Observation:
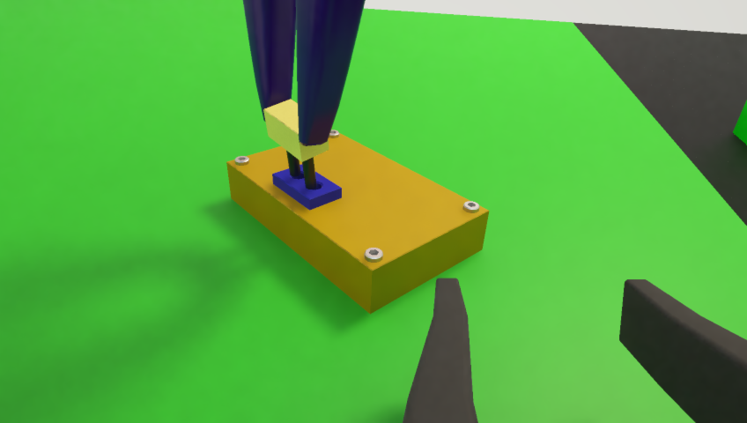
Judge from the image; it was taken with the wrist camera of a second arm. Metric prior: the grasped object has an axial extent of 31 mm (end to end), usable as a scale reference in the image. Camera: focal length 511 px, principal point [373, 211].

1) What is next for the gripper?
Swing the grasped object's back end 4° right and 8° farther from the camera, pivoting on its tip. Move the grasped object 1 mm right and 3 mm farther from the camera. Then guide it straight in.
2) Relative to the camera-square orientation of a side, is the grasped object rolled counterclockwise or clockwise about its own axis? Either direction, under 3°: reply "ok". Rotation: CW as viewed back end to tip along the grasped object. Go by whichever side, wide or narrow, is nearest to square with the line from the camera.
counterclockwise
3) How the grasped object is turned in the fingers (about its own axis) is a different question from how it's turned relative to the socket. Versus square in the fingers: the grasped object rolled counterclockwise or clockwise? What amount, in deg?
5° counterclockwise
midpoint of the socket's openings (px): [306, 180]
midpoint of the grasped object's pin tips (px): [303, 179]
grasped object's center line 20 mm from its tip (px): [297, 139]
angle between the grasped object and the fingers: 18°
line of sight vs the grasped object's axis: 54°
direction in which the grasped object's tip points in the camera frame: [0.02, 0.76, 0.65]
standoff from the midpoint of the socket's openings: 2 mm
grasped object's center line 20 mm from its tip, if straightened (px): [301, 136]
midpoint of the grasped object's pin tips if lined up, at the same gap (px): [306, 176]
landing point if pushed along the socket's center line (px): [303, 183]
